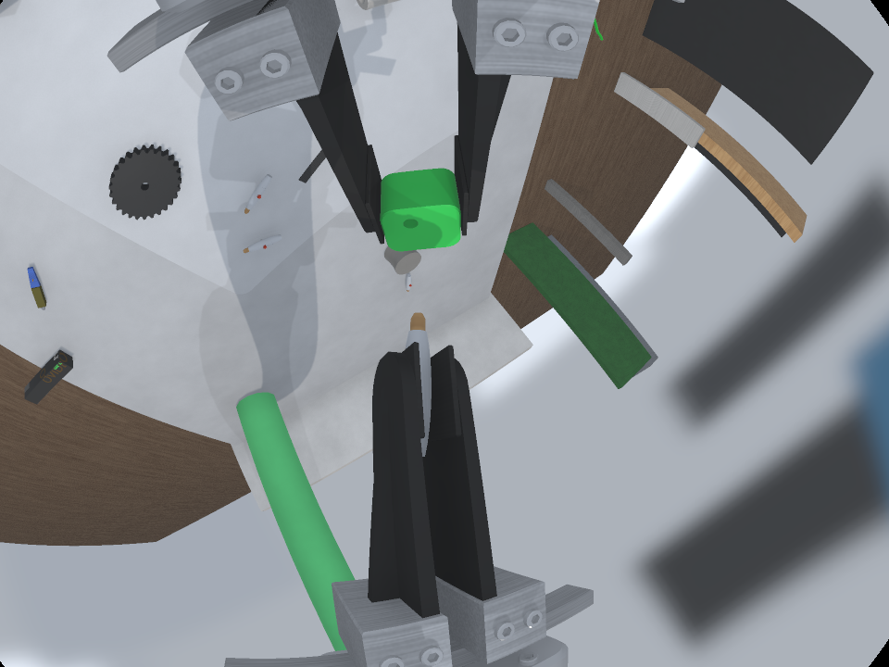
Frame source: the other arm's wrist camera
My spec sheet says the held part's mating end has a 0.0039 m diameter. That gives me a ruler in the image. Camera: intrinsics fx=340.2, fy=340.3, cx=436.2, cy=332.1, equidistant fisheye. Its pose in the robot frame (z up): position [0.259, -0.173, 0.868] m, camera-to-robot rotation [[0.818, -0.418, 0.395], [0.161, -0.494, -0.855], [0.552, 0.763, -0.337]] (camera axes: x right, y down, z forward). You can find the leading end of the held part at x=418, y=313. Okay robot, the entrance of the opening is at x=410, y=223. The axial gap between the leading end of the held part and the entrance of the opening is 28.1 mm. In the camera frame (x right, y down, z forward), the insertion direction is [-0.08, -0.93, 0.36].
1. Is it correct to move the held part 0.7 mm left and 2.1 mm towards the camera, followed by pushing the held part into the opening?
Not yet. Swing the held part's back end 5° right and 5° towards the camera, pivoting on its tip. Then make that move, and push it straight in.
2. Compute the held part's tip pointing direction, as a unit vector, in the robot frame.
[0.52, 0.24, -0.82]
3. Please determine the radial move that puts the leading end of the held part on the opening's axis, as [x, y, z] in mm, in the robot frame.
[-1.0, 1.9, -0.2]
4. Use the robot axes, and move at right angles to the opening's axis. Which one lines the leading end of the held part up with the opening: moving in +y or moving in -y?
+y
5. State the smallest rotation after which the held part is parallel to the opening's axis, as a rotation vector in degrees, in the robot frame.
[-5, 4, -2]
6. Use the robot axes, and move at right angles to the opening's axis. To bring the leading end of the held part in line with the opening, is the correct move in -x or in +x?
-x
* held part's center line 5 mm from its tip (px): x=417, y=332
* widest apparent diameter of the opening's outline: 15 px
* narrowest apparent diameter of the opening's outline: 9 px
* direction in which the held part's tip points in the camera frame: [0.01, -0.96, 0.28]
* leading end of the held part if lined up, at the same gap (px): x=415, y=310
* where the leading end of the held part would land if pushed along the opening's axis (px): x=413, y=227
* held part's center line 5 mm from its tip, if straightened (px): x=419, y=332
